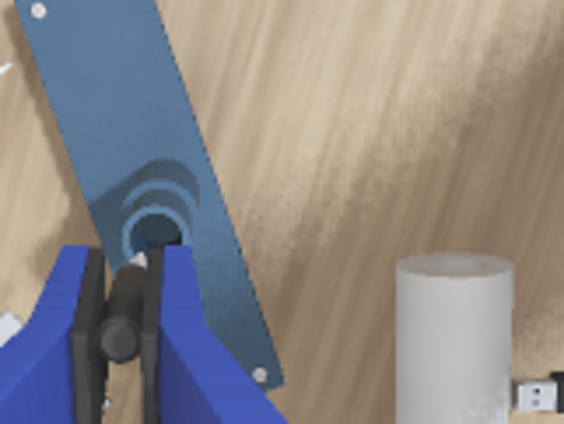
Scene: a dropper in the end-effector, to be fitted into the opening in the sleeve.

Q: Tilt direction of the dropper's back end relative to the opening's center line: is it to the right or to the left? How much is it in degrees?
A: 0 degrees
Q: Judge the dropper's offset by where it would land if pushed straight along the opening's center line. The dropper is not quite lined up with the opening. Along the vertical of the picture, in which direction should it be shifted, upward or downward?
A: Downward
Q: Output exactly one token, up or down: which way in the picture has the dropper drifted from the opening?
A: up
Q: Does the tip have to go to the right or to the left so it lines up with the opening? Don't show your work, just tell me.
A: right
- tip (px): (140, 254)
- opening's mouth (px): (155, 239)
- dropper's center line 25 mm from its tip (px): (133, 285)
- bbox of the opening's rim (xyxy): [129, 213, 182, 265]
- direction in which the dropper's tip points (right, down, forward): [0.00, -0.22, 0.97]
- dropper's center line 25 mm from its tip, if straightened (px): (133, 285)
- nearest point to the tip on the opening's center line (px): (150, 267)
